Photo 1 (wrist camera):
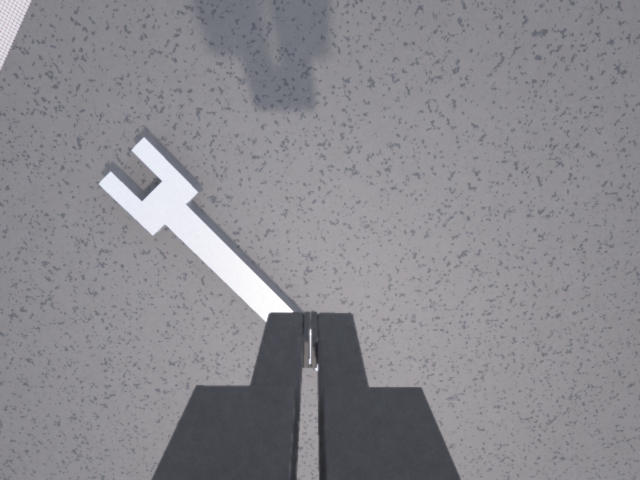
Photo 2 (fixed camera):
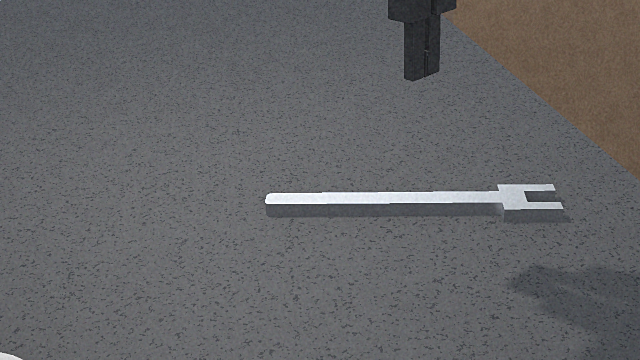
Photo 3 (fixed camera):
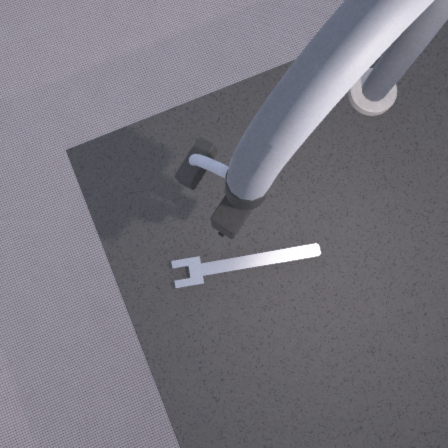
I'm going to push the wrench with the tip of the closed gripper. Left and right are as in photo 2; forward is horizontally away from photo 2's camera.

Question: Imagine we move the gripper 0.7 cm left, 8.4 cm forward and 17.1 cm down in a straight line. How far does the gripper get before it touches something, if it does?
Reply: About 15.9 cm
